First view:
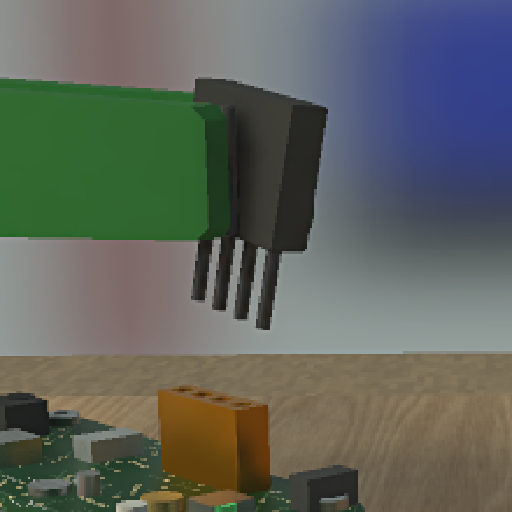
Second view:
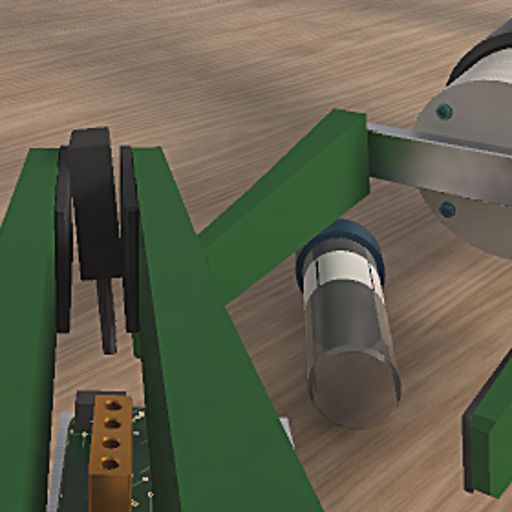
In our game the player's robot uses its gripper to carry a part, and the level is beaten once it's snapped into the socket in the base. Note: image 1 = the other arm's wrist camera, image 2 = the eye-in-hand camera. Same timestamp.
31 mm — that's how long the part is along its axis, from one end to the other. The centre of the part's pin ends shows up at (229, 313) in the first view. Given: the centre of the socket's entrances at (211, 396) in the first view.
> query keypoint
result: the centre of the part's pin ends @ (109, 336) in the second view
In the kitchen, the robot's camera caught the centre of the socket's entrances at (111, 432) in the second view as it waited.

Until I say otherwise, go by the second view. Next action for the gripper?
Swing the part's back end 5° right and 10° towards the camera, pivoting on its tip. Turn it 3° clockwise, as seen from its back end. Move the part 5 mm towards the camera. Then slide it straight in.
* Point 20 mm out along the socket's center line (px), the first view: (205, 257)
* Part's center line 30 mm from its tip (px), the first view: (260, 95)
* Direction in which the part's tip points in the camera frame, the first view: [-0.15, 0.93, 0.34]
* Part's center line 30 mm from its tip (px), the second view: (89, 139)
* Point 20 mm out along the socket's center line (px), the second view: (110, 305)
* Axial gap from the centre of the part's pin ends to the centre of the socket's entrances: 13 mm
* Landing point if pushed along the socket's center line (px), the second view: (110, 413)
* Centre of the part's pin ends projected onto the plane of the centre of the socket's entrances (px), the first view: (232, 401)
